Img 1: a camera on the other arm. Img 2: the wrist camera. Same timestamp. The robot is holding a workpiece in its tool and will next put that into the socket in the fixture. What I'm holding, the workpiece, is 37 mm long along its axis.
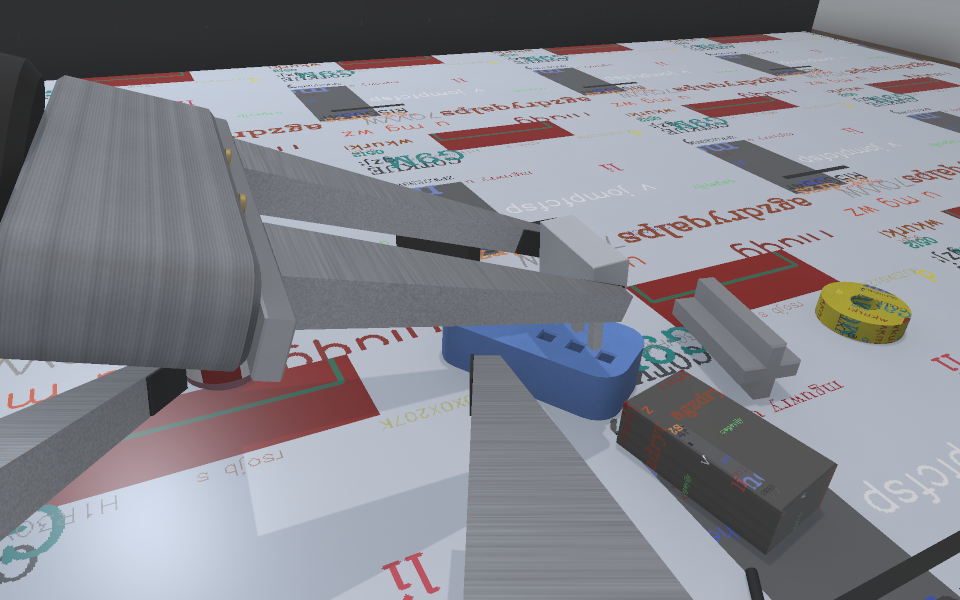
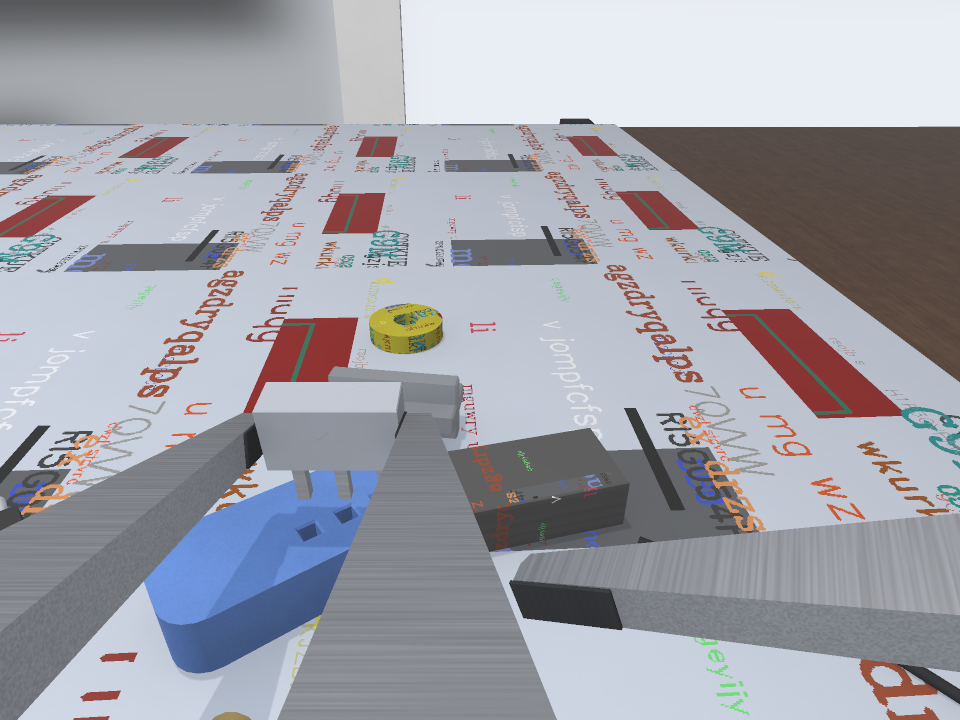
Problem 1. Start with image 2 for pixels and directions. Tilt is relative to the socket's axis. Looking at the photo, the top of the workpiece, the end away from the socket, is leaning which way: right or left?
left

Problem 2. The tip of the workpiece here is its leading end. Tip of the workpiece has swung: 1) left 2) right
2

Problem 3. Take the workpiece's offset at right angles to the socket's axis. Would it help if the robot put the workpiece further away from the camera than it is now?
Yes

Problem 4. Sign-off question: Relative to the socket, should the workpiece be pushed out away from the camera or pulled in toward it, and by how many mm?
Out away from the camera, 1.1 mm

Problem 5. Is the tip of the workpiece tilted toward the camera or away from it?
away

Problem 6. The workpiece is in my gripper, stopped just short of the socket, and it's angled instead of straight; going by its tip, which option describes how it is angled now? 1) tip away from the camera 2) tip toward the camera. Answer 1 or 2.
1

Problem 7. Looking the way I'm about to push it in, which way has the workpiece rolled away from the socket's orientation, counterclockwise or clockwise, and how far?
Clockwise, 37°.
